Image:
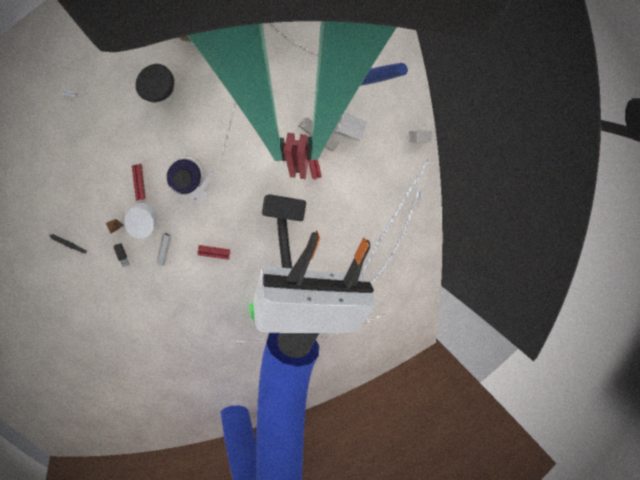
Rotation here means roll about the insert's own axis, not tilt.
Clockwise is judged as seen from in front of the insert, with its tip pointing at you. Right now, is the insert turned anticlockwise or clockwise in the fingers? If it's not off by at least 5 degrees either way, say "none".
anticlockwise
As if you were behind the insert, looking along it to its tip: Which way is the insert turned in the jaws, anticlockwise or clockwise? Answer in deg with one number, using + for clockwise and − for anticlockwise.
12
